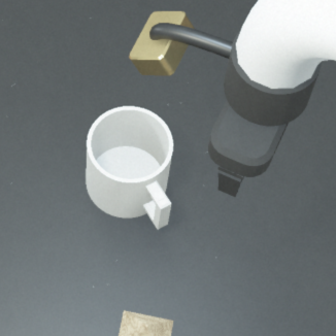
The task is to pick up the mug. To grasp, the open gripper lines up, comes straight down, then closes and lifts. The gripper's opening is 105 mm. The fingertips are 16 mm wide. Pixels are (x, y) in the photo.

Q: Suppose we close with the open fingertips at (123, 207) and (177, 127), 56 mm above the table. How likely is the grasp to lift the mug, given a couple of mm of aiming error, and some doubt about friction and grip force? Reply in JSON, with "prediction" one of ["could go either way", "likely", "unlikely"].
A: {"prediction": "could go either way"}
